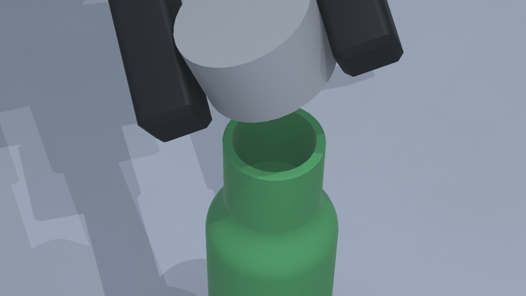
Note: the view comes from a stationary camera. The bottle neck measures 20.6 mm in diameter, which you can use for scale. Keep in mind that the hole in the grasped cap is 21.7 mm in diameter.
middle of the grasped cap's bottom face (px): [271, 68]
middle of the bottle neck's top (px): [274, 139]
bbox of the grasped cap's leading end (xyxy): [207, 16, 337, 123]
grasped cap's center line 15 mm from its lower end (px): [242, 13]
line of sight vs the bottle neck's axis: 41°
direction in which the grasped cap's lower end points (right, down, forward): [0.35, 0.59, 0.72]
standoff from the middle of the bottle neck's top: 21 mm
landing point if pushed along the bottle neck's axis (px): [269, 143]

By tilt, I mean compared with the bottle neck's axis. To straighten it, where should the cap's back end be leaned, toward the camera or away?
It should be leaned away from the camera.

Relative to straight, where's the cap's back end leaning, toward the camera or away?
It's leaning toward the camera.

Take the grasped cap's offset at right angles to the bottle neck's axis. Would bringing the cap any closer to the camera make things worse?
Yes

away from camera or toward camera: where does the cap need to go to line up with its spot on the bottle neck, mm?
away from camera, 1 mm

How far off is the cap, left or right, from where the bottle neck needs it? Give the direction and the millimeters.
1 mm left

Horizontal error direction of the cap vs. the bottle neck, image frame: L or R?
L

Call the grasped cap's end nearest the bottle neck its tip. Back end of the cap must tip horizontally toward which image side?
Right

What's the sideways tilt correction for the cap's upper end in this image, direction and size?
Right, 21°
